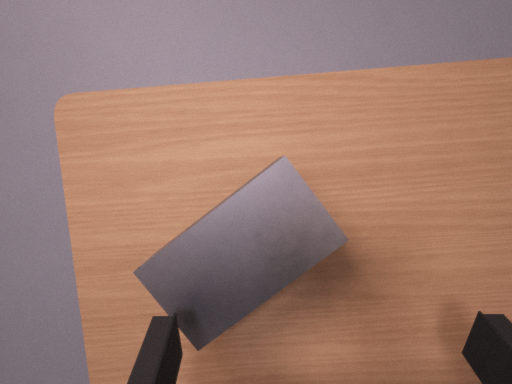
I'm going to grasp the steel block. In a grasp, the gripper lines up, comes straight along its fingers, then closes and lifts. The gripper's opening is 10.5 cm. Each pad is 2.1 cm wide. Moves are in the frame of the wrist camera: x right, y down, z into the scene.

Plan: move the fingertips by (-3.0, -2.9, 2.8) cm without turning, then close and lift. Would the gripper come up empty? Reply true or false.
false

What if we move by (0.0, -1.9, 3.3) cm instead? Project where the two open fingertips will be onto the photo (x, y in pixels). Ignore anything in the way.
(197, 261) and (420, 260)

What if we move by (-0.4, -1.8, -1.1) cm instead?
(160, 294) and (480, 292)

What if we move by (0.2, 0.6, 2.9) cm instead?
(199, 317) and (429, 316)

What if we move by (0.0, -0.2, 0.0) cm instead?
(179, 328) and (469, 326)
